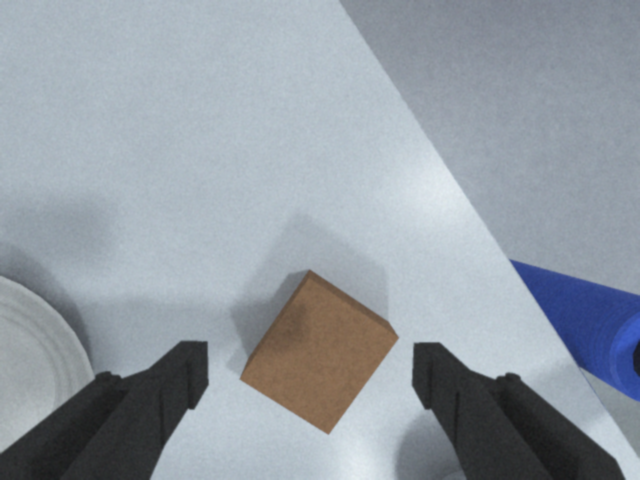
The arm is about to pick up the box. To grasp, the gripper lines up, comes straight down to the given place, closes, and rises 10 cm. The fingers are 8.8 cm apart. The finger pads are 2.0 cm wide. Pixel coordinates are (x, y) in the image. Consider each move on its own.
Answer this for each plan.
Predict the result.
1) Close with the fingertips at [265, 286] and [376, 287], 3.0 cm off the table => It slips out as the fingers close.
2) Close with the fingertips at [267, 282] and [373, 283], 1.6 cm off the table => It slips out as the fingers close.
